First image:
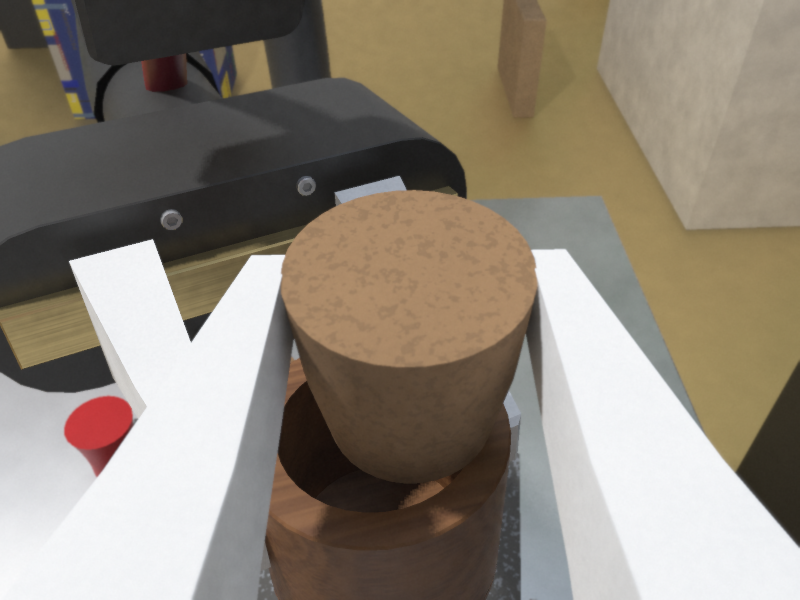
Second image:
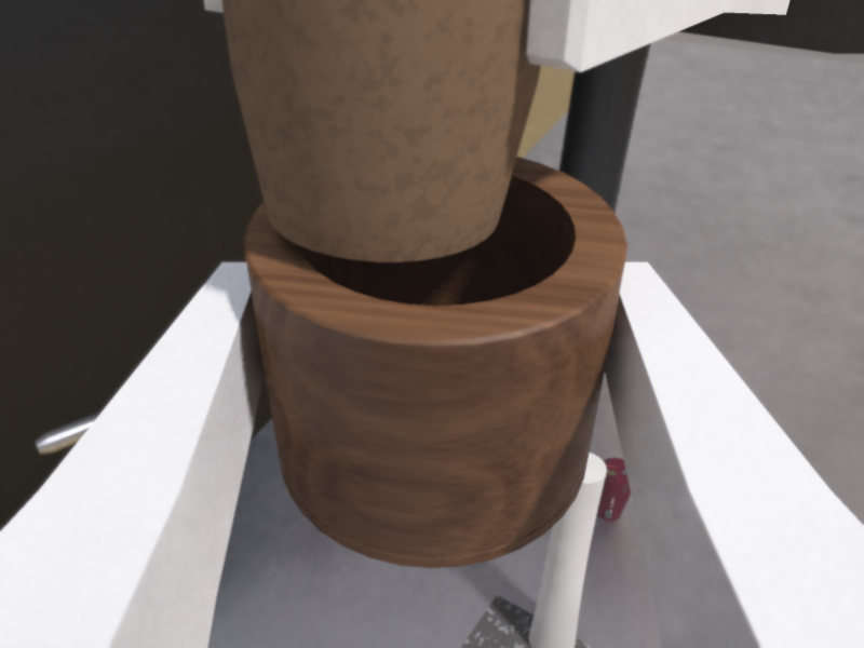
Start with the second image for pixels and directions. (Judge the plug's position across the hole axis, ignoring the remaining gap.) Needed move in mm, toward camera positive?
1.1 mm
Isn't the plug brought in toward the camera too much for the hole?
No
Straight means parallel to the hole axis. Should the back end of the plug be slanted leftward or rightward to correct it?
It should be slanted leftward.
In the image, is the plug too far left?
Yes
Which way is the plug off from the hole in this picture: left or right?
left
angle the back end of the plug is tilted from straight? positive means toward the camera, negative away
-5°
